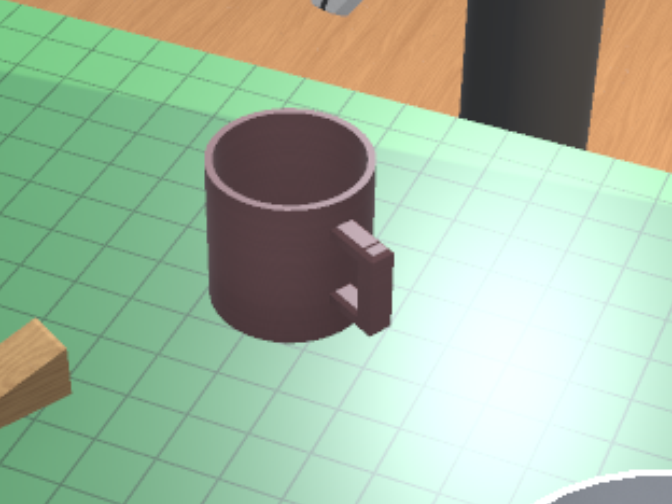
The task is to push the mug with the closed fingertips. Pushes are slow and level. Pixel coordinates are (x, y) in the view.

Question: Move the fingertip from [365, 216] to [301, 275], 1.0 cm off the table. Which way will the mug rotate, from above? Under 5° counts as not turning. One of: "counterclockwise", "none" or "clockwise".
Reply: none
